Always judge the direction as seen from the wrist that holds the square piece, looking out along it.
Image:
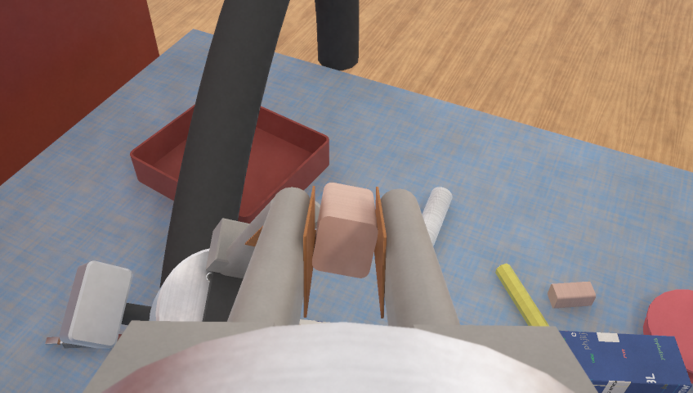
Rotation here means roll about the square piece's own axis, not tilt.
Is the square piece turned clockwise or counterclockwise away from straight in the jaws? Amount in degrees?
Clockwise, 10.4°
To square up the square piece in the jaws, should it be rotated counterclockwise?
Yes
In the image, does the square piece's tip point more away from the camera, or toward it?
Away
